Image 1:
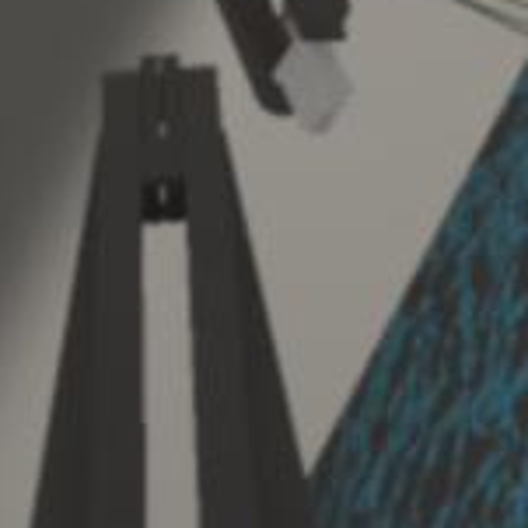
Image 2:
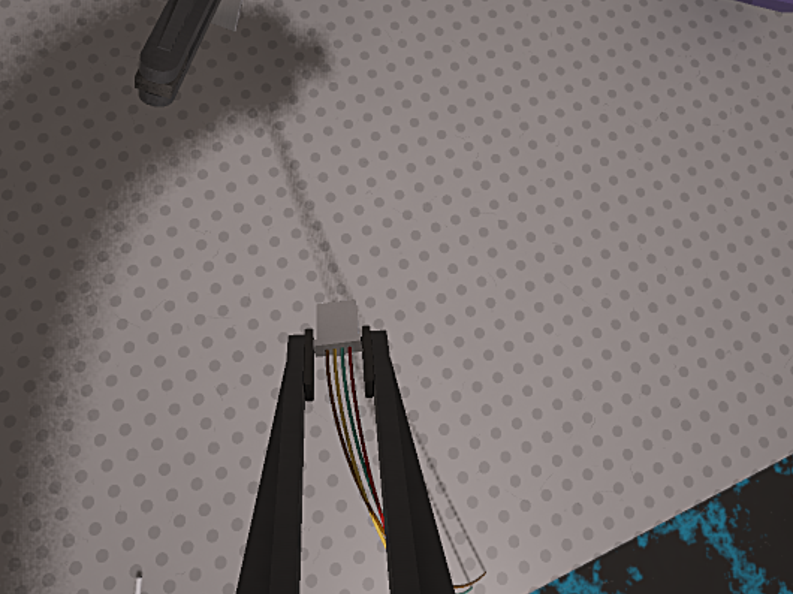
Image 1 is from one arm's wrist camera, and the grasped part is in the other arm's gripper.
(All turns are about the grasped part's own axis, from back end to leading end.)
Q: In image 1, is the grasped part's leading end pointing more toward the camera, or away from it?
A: toward

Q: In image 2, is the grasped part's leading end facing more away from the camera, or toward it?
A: away

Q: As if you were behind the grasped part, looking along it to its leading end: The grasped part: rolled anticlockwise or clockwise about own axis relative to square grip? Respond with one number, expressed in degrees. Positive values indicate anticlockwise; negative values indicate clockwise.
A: 7
